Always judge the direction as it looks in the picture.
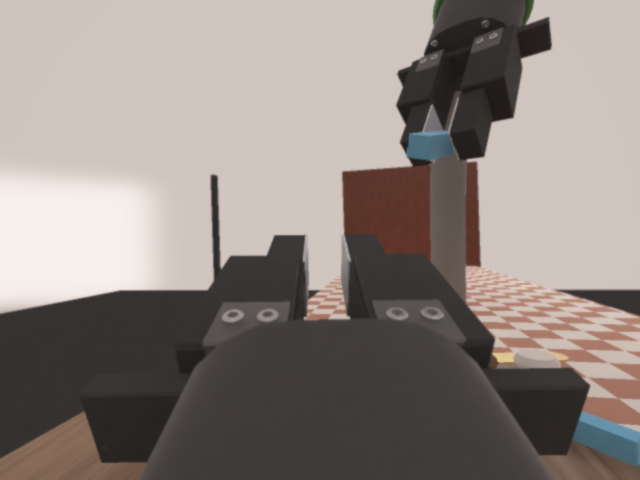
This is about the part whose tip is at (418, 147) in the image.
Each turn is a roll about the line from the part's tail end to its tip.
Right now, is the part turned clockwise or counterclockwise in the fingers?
Clockwise
